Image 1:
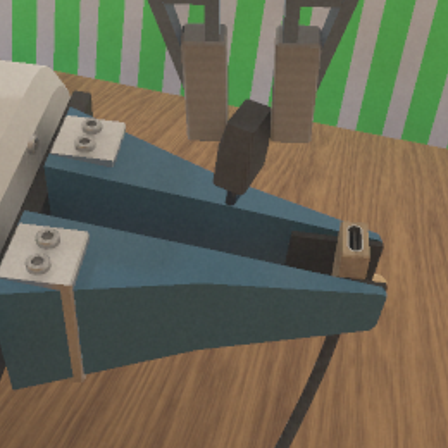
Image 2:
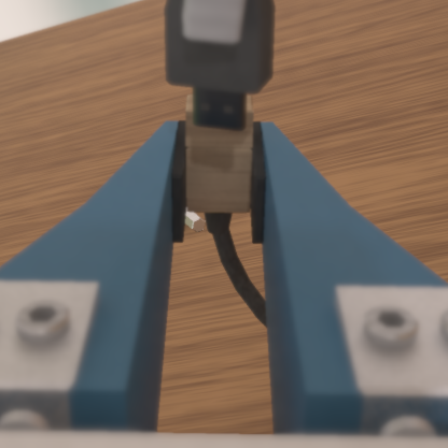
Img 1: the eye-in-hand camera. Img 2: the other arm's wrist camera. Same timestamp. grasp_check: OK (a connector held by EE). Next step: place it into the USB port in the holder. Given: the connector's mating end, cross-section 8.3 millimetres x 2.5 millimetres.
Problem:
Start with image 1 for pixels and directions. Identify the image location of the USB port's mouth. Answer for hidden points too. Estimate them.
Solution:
(355, 238)
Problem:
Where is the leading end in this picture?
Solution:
(234, 196)
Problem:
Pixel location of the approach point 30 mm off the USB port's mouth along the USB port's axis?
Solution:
(373, 143)
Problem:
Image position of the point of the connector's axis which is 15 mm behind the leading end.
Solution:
(243, 147)
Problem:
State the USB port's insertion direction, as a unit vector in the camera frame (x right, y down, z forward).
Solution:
[-0.02, 0.69, 0.72]
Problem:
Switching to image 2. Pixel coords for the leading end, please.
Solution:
(219, 126)
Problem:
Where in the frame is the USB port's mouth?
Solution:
(219, 102)
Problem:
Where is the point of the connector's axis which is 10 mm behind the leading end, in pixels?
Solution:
(219, 62)
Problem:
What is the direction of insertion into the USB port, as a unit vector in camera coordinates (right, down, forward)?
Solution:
[-0.01, 0.87, 0.49]
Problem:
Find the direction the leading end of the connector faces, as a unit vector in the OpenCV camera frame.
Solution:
[-0.01, 0.93, 0.37]
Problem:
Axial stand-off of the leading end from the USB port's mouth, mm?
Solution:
11.4 mm
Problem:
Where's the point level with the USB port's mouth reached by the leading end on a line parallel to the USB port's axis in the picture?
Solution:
(218, 189)
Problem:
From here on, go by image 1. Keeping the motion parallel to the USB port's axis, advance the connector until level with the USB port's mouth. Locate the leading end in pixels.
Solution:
(234, 229)
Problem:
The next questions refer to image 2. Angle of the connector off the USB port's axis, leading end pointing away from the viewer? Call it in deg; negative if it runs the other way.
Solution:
-7.5
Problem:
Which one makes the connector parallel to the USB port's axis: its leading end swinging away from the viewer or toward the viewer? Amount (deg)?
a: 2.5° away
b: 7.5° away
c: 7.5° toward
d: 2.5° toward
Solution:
b
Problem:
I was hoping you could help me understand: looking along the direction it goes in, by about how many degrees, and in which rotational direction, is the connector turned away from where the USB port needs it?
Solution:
18.1° clockwise
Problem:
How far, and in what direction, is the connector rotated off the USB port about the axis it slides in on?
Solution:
18.1 degrees clockwise
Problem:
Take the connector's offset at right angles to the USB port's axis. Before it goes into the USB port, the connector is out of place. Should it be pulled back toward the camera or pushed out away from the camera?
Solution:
Pushed out
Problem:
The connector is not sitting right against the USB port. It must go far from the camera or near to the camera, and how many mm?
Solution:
Far from the camera, by 31.0 mm.
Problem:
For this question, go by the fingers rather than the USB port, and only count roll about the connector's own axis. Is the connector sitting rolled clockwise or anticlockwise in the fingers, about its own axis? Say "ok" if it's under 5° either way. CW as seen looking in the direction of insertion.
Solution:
Clockwise
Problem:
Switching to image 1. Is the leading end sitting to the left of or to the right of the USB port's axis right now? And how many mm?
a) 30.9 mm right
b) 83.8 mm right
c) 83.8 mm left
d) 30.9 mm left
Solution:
d
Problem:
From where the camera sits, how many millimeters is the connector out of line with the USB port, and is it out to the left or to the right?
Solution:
30.9 mm, to the left
